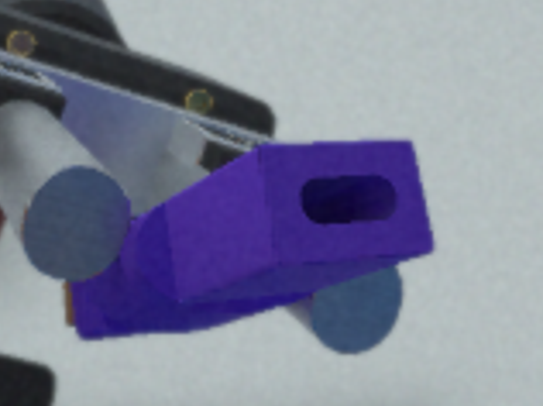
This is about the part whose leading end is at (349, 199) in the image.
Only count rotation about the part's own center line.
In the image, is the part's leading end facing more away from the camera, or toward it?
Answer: toward

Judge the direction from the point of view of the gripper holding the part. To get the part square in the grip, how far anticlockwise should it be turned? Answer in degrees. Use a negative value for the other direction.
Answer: 19
